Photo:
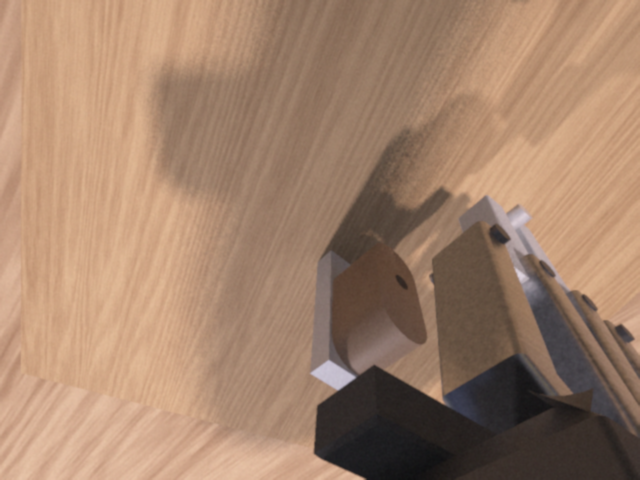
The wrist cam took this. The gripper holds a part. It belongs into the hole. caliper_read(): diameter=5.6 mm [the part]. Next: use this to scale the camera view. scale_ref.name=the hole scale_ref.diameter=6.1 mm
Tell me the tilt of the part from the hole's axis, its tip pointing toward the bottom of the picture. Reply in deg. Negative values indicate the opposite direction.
+2
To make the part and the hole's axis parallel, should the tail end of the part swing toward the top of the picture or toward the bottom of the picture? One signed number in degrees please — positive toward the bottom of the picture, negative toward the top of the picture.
+2
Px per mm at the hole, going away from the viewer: 1.1
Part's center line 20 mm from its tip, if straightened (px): [486, 244]
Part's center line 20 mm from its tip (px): [484, 242]
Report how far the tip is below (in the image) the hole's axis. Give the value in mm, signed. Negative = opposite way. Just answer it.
+6.1
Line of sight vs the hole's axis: 69°
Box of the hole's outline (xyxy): [395, 274, 408, 289]
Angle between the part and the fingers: 90°
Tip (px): [435, 281]
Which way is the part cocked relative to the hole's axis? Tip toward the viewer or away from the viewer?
Away
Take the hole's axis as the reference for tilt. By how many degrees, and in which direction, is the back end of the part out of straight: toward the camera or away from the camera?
4°, toward the camera
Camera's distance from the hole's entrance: 14.3 cm
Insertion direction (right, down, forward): [-0.67, 0.61, 0.43]
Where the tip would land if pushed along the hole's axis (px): [414, 296]
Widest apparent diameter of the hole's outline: 19 px
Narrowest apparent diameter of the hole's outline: 7 px
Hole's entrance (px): [401, 282]
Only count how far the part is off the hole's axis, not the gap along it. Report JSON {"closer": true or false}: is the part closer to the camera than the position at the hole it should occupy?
{"closer": false}
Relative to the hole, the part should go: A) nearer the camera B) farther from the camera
A
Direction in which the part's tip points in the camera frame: [-0.60, 0.63, 0.49]
